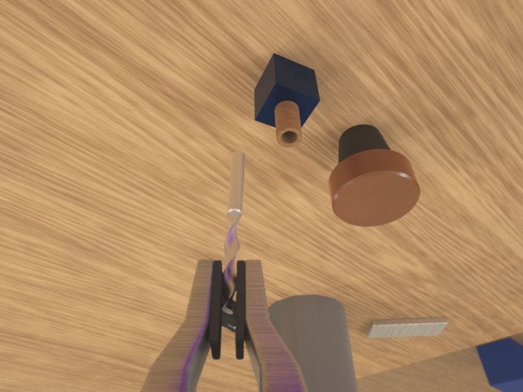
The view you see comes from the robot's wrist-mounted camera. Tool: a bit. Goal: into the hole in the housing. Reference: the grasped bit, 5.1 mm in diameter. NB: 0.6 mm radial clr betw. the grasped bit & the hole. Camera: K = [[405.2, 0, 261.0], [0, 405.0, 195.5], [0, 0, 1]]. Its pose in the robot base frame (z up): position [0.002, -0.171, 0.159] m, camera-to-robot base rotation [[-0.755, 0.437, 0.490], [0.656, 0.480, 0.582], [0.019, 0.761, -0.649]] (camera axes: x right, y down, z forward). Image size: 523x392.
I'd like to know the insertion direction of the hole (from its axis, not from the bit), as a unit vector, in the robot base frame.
[0.00, 0.00, -1.00]
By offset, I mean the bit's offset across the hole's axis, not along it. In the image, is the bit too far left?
Yes
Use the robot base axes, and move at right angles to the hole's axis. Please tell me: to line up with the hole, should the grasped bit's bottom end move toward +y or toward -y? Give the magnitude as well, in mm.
13.2 mm +y
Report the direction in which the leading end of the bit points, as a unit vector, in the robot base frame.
[-0.05, 0.00, -1.00]
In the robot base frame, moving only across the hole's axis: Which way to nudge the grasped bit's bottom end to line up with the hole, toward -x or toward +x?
-x
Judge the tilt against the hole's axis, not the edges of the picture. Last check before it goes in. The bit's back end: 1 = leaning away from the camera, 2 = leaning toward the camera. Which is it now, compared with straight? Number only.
1
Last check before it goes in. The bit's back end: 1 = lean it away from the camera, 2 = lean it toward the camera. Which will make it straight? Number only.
2
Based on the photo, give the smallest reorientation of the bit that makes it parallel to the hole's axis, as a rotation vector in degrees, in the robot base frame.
[0, -3, 0]
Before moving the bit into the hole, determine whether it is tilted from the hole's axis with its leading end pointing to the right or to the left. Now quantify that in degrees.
2 degrees right
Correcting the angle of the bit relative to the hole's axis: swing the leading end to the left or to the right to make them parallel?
Left
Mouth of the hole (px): (289, 138)
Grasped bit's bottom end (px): (238, 155)
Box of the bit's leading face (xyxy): [233, 151, 244, 158]
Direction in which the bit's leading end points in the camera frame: [0.02, -0.78, 0.62]
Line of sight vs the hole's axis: 42 degrees
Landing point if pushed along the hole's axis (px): (239, 137)
